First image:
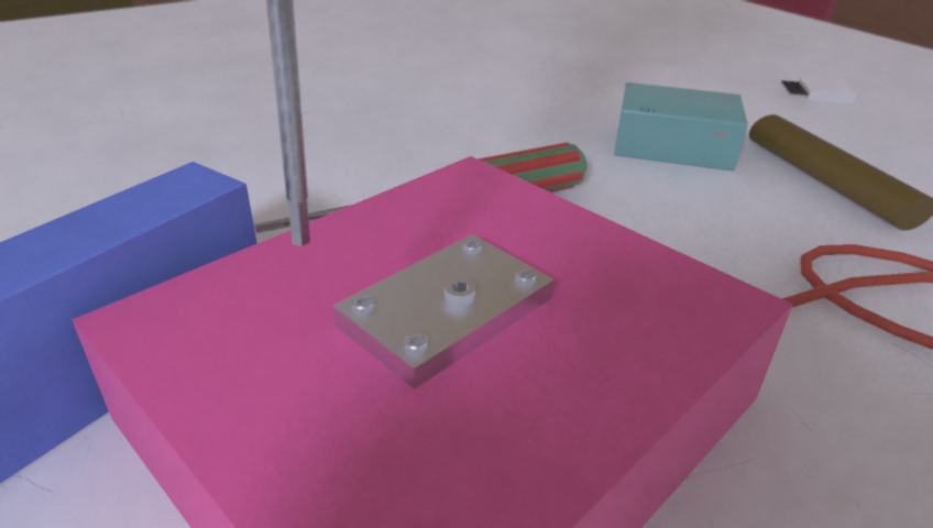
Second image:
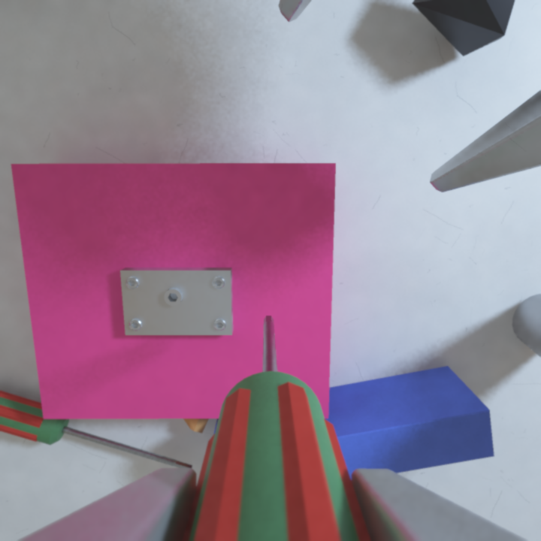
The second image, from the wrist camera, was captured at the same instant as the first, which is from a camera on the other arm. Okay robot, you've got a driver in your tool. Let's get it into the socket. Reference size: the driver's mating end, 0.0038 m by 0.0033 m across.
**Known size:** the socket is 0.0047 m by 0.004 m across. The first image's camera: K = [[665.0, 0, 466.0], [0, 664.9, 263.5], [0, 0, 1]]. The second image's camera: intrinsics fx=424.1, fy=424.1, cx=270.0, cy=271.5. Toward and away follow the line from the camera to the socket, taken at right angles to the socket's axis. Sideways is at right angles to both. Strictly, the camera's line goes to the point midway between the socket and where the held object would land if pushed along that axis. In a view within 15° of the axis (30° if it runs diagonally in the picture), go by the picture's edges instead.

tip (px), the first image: [301, 241]
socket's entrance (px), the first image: [460, 287]
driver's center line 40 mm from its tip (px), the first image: [282, 30]
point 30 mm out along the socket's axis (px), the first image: [462, 183]
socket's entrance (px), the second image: [172, 297]
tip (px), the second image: [268, 319]
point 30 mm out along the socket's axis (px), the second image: [155, 318]
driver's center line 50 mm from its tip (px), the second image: [269, 364]
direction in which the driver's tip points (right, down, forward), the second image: [-0.01, -0.12, 0.99]
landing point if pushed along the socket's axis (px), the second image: [269, 295]
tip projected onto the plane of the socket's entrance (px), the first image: [318, 370]
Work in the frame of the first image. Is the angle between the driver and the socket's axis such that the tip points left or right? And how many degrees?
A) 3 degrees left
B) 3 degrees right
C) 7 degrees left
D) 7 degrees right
A
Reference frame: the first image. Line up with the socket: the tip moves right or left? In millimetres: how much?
right, 34 mm
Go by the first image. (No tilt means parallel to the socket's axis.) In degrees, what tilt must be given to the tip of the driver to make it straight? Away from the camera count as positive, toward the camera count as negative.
-4°
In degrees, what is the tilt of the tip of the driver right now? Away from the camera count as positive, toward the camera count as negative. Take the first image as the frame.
+4°
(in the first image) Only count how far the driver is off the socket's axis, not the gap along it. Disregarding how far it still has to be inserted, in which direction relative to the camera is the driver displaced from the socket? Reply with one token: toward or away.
toward
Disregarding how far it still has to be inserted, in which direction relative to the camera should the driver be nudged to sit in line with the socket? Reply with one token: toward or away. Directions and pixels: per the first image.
away
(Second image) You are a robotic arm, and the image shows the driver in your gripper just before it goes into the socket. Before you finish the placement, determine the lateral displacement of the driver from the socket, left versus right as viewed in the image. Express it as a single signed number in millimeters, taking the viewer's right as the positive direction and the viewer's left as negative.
+40 mm
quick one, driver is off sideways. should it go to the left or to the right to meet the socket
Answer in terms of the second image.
to the left
